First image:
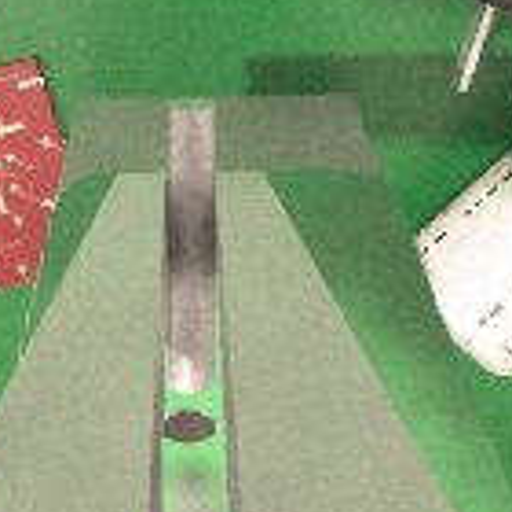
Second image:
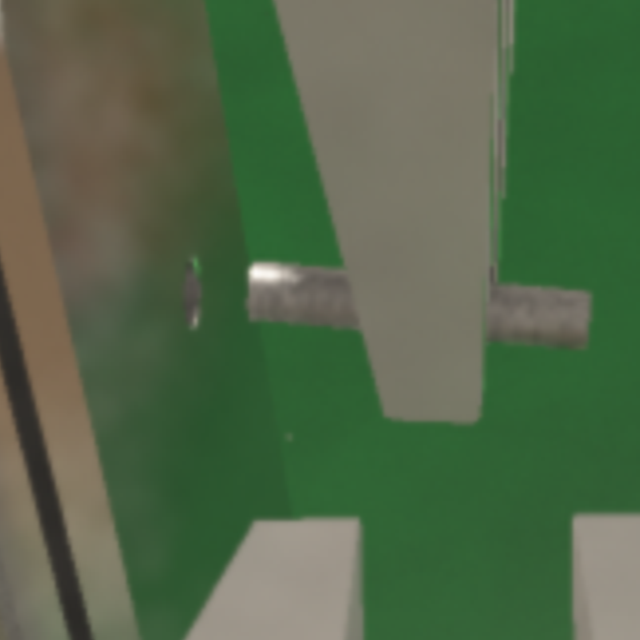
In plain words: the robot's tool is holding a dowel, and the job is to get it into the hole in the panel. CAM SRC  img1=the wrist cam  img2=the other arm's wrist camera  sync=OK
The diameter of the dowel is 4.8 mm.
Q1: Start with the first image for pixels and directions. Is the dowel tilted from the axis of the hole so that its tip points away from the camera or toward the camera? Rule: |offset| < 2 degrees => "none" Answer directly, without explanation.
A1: toward
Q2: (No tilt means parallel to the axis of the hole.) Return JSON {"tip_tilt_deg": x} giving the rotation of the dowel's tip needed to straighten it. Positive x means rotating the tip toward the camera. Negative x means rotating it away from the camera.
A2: {"tip_tilt_deg": -5.0}
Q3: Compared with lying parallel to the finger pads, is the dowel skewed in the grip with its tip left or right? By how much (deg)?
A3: left, 0.9 degrees
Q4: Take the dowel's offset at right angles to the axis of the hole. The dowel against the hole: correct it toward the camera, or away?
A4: away
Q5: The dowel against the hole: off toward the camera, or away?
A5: toward the camera
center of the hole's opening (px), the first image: [188, 425]
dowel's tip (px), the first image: [191, 381]
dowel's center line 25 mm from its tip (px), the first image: [191, 135]
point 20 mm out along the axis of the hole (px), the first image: [185, 241]
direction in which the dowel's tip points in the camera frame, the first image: [0.00, 0.98, 0.18]
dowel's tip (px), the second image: [253, 290]
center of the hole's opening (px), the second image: [192, 293]
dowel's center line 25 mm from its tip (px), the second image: [551, 317]
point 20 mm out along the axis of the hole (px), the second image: [428, 296]
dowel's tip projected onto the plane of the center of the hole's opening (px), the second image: [190, 289]
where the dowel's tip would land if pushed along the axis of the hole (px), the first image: [191, 429]
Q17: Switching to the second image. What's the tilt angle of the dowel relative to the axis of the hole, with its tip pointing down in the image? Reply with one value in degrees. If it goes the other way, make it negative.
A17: -4.3
